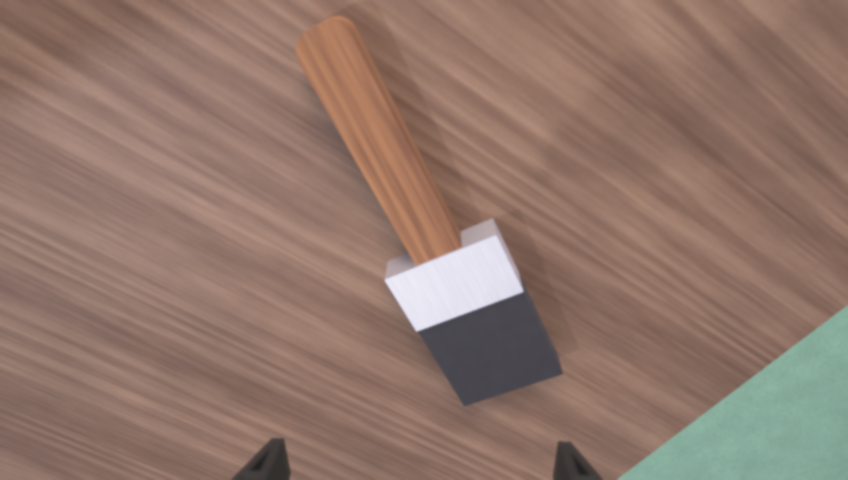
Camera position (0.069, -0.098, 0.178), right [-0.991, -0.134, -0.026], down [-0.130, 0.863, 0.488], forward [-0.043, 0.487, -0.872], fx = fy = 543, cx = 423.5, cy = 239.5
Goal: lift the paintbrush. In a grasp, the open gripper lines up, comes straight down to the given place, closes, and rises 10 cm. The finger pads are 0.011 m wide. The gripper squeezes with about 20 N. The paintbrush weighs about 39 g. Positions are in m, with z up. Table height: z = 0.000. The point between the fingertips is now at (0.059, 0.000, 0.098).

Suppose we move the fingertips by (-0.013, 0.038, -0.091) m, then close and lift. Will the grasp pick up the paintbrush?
No

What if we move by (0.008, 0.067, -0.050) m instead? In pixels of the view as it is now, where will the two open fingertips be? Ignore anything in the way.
(296, 460) and (459, 463)

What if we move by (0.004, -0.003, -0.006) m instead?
(275, 421) and (534, 424)

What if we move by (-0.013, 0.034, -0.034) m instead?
(354, 442) and (546, 444)

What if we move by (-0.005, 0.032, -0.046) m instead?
(336, 403) and (518, 405)

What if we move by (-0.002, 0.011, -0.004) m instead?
(299, 472) and (547, 475)
